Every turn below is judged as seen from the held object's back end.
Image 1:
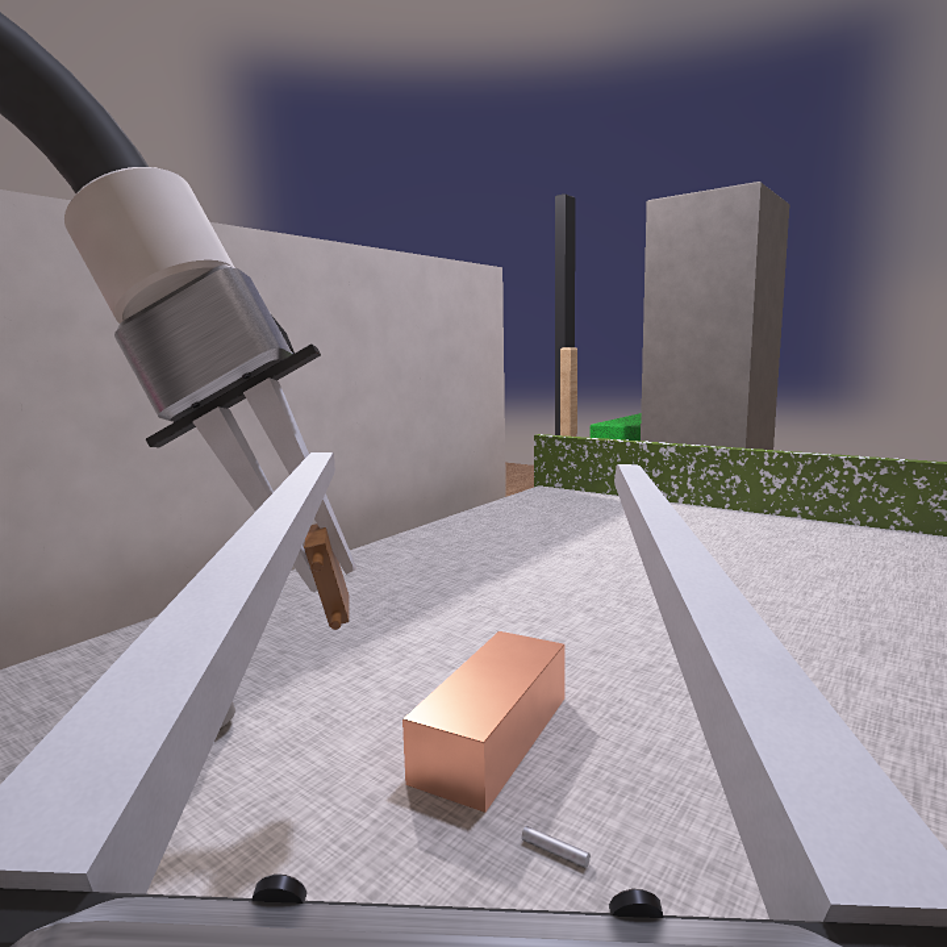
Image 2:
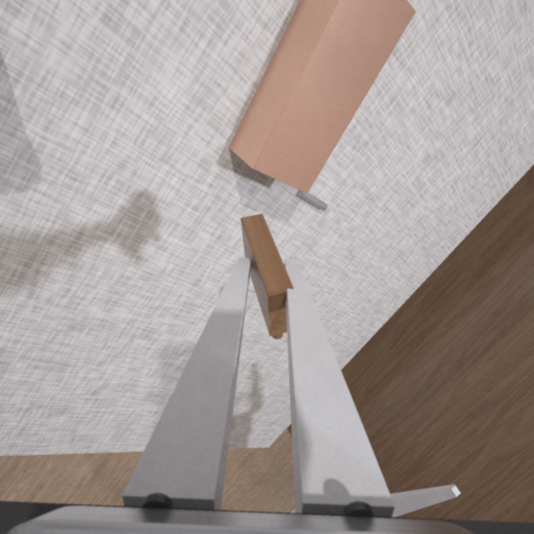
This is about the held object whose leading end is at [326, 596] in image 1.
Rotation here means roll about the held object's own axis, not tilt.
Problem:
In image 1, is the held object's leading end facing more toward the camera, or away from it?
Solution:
Toward
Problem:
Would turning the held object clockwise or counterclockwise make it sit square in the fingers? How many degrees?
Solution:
17.0° clockwise
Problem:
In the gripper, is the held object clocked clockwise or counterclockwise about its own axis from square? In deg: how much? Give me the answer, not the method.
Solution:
17.0° counterclockwise
